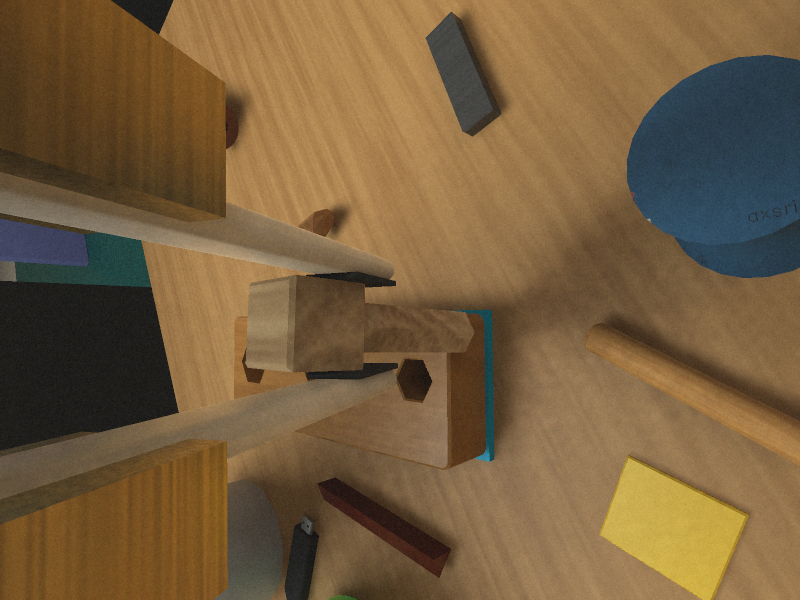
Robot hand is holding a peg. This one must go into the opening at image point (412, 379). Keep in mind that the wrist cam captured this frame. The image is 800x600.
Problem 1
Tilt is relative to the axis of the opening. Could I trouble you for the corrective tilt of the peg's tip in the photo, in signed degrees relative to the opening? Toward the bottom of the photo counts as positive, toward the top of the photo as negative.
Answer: -3.6°
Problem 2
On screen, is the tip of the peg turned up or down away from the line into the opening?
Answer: down
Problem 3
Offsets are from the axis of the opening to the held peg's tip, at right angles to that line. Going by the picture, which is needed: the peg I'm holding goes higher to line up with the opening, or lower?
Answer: lower
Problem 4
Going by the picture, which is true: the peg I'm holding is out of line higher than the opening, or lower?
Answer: higher
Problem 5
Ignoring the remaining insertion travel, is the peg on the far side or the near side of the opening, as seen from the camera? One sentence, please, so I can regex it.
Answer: It is on the near side.
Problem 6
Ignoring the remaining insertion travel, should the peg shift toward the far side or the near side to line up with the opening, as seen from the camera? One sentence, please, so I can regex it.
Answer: It should shift toward the far side.
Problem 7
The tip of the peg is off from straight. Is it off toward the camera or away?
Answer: toward
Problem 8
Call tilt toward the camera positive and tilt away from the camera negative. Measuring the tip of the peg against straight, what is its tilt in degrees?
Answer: +3.9°
